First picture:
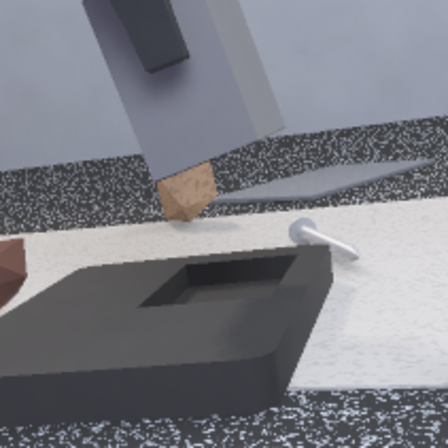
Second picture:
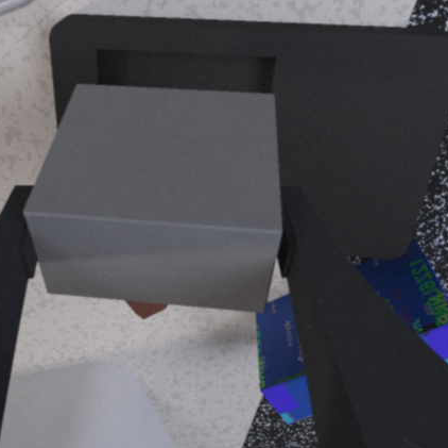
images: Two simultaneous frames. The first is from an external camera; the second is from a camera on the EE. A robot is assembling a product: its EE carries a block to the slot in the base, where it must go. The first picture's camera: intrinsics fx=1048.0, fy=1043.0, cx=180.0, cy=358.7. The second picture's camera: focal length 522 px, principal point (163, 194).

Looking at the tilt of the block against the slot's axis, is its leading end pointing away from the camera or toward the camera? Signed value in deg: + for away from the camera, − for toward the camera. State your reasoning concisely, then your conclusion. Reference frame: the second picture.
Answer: If it were straight, the block would be seen about 24° from end-on
It's seen about 38° from end-on
Its back end leans 38 - 24 = 14° away from the camera, so its leading end points toward the camera
So: -14

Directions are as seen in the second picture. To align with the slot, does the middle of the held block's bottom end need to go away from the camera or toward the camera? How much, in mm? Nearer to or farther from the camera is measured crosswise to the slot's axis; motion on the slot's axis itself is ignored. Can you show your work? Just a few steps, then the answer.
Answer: The second picture: leading end at (174, 131), slot at (182, 104)
The first picture: leading end at (225, 153), slot at (223, 278)
Let g be the gap along the axis, d the offset away from the second picture's camera, and s the offset to the right in the second picture
s ≈ -0.7 mm
In the second picture it looks 7.2 mm out along the axis: 0.35 g + 0.93 d + 0.01 s = 7.2
In the first picture it looks 31.2 mm out along the axis: 0.98 g + 0.07 d - 0.17 s = 31.2
Solving: g = 32.0 mm, d = -4.3 mm
So: 4.3 mm away

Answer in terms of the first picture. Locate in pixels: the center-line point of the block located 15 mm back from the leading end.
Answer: (203, 96)

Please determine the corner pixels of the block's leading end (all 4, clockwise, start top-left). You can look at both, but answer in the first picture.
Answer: (154, 183), (197, 163), (286, 127), (259, 141)

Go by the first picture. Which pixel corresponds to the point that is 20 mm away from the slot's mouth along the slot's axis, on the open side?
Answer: (213, 202)

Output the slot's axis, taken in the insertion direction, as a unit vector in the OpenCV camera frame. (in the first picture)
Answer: [0.14, 0.96, 0.25]

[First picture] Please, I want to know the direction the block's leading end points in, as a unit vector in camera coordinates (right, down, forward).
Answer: [0.37, 0.91, 0.18]

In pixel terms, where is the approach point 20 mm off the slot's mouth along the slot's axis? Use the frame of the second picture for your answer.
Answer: (177, 129)

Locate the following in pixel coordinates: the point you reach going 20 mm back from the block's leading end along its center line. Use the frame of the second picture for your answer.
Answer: (165, 184)

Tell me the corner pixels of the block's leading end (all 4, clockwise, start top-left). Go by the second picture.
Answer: (77, 83), (274, 93), (261, 175), (89, 163)

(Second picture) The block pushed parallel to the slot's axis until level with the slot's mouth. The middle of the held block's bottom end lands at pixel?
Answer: (183, 91)

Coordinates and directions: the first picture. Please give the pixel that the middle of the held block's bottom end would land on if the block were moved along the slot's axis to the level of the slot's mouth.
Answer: (240, 277)

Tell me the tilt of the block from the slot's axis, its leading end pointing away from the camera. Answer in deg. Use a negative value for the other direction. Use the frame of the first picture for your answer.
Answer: -3

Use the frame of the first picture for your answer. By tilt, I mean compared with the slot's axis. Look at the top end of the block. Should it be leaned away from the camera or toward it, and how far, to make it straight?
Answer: Toward the camera, 3 degrees

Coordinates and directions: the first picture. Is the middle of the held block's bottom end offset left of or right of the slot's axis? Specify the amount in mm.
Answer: 4.4 mm right

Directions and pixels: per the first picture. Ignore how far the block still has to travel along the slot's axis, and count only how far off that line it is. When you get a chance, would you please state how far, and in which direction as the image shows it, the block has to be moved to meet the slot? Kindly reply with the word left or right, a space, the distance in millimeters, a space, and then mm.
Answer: left 4.4 mm
